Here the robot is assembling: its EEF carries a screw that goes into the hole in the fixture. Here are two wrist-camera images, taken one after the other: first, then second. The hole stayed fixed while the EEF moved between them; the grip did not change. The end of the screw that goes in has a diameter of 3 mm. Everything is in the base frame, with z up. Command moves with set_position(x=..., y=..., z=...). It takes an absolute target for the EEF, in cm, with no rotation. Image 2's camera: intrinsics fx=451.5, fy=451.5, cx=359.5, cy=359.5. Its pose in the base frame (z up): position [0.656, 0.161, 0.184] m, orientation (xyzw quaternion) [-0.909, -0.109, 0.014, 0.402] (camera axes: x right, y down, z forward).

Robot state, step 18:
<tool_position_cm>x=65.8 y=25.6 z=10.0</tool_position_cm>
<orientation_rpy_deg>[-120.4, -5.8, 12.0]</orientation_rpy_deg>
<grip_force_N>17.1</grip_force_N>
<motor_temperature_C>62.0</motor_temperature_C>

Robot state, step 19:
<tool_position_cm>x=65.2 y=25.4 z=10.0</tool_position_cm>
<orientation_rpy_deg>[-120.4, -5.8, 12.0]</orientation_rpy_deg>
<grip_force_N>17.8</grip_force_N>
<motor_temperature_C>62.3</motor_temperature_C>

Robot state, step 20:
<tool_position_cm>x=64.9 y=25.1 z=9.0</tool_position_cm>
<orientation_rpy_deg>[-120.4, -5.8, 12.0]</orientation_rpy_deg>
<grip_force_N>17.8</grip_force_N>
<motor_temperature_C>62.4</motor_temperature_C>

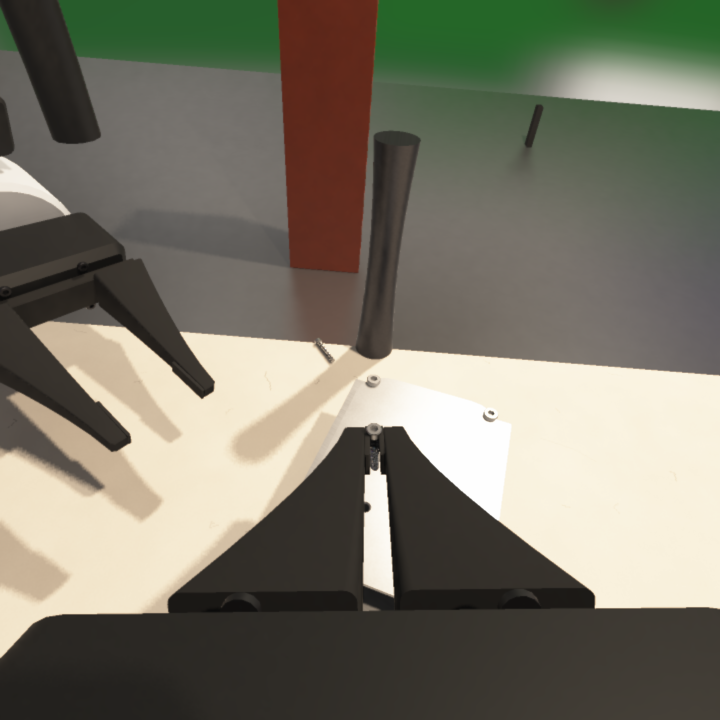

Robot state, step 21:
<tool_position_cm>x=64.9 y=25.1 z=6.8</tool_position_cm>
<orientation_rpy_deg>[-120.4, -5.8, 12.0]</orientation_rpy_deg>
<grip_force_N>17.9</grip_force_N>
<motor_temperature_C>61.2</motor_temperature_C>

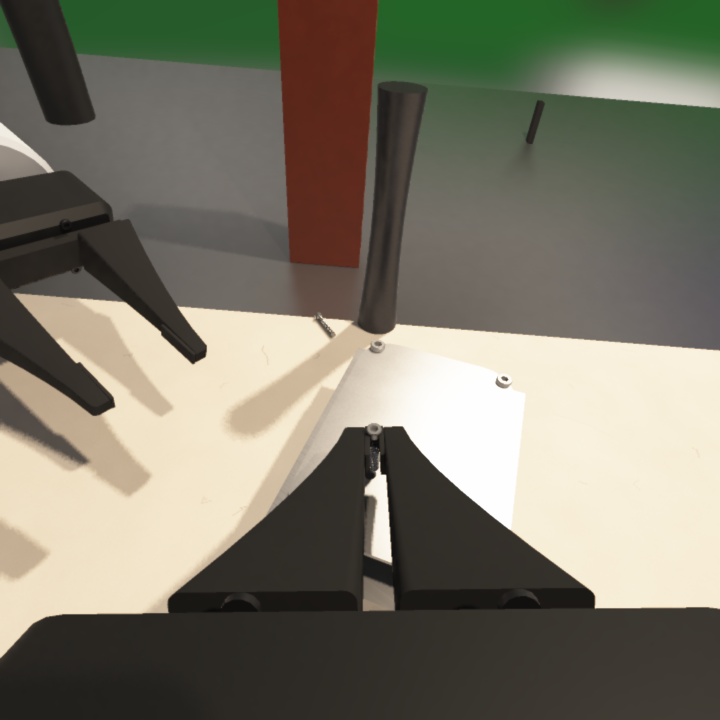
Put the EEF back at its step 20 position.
set_position(x=64.9, y=25.1, z=9.0)

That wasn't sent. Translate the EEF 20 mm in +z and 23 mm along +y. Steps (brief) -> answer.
Now at x=64.9 y=25.1 z=6.8
Move by x=0.0 y=2.3 z=2.0
x: 64.9 + 0.0 = 64.9
y: 25.1 + 2.3 = 27.4
z: 6.8 + 2.0 = 8.8
Answer: set_position(x=64.9, y=27.4, z=8.8)
